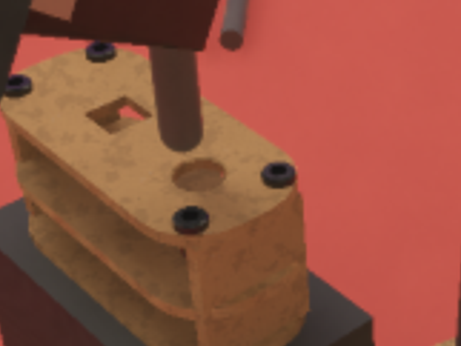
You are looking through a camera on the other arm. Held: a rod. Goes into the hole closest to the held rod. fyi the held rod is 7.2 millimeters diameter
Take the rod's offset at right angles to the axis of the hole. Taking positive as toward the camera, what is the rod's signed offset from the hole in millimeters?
+2 mm

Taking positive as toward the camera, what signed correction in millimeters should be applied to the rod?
-2 mm

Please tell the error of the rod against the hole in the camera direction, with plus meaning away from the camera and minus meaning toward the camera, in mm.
-2 mm

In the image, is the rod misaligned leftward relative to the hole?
Yes

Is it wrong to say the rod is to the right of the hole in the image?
Yes
